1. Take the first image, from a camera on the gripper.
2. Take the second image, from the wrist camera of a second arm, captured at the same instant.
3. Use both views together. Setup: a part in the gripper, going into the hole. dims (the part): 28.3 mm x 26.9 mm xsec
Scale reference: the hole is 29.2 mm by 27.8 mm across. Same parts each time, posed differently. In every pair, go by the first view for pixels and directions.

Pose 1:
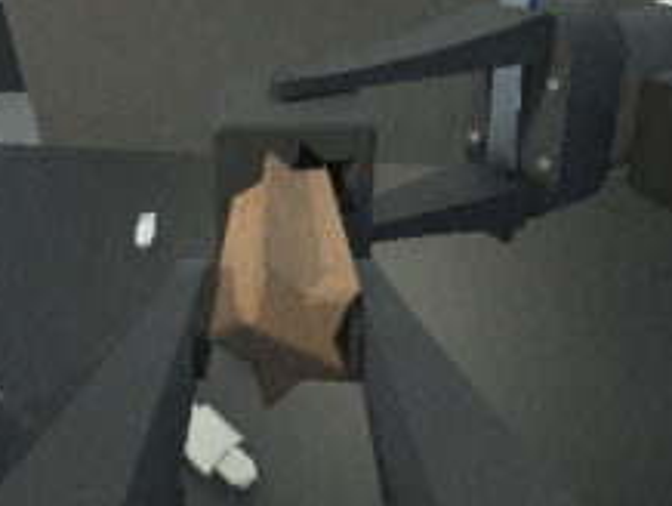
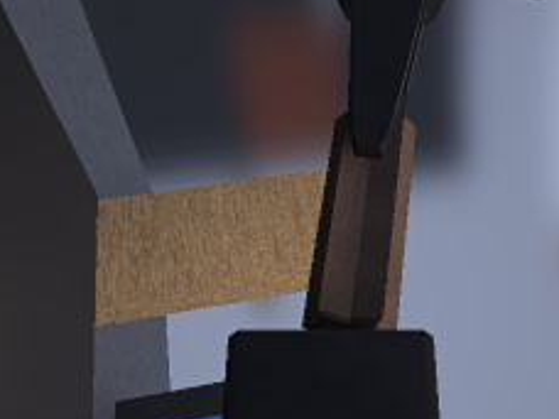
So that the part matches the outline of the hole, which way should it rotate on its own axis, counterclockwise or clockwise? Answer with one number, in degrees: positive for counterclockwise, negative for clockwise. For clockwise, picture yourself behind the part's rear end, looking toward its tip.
0
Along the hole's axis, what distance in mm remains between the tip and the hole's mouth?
8.1 mm

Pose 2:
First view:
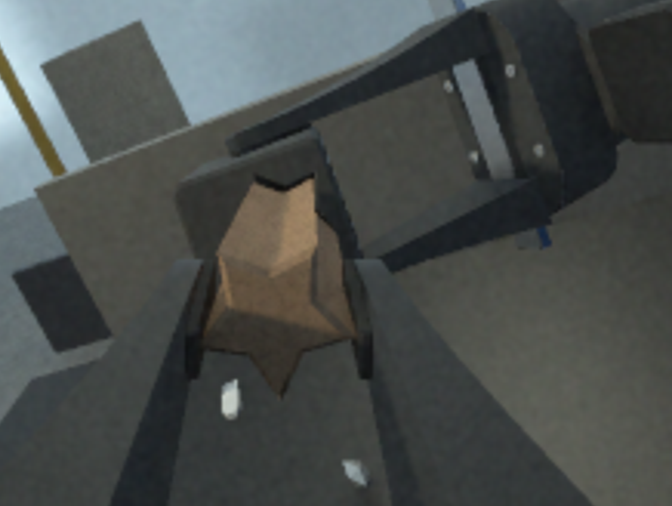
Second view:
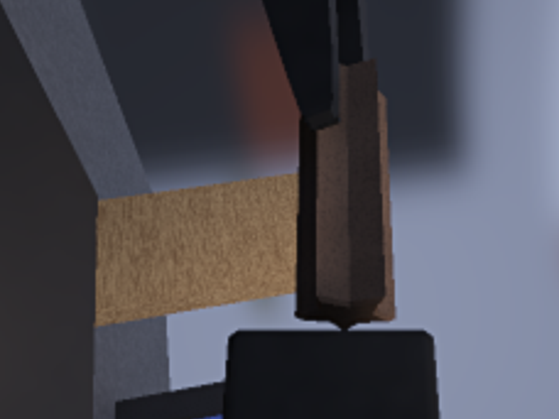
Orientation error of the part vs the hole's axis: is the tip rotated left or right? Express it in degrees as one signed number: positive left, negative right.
0
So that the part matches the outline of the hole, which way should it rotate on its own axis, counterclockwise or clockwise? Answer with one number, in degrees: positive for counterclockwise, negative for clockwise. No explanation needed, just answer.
-3
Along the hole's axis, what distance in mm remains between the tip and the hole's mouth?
9.0 mm

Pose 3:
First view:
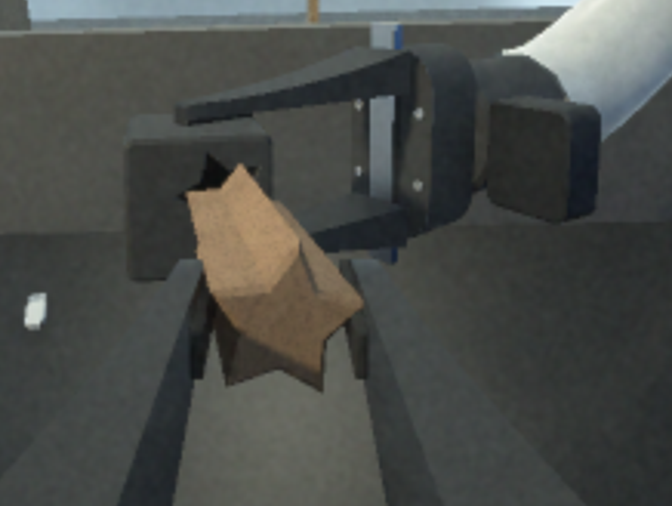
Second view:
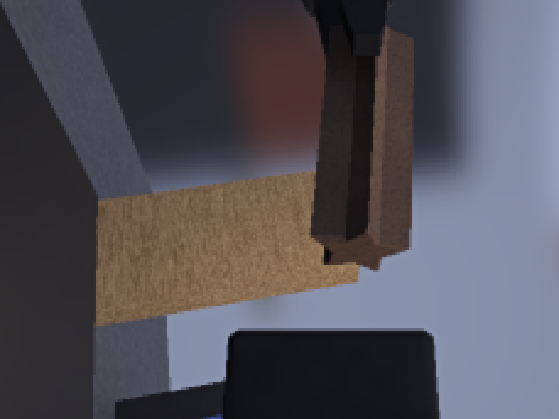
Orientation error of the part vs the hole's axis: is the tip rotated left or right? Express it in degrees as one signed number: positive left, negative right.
2
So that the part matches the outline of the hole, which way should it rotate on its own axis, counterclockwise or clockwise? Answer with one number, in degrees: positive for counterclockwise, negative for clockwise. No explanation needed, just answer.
28
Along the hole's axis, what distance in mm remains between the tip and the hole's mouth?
28.2 mm

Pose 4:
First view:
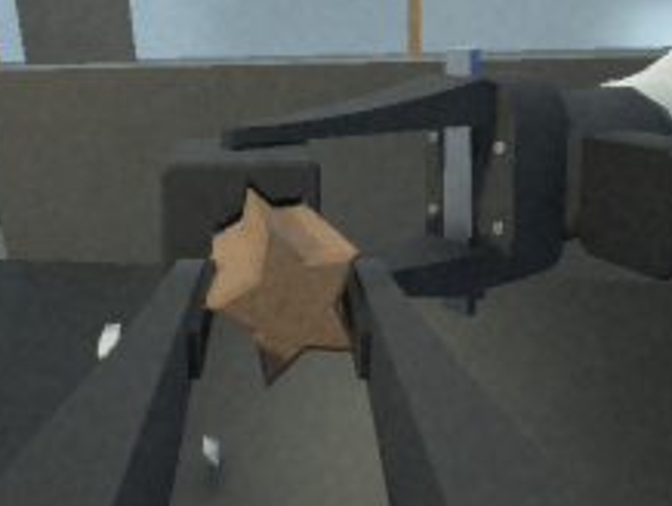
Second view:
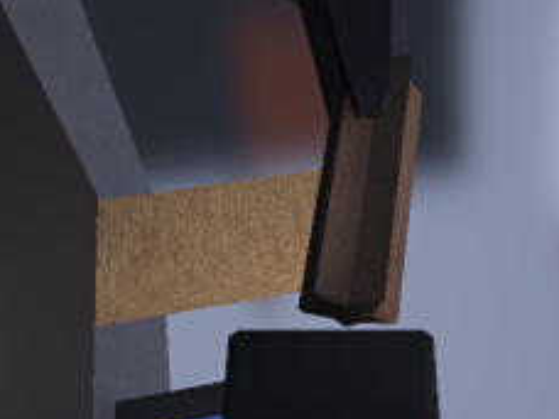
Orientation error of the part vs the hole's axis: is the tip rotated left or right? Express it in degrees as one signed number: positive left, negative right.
3
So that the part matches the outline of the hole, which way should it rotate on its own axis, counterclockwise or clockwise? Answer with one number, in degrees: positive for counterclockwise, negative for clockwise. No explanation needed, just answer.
0
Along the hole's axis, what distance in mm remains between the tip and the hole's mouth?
9.5 mm
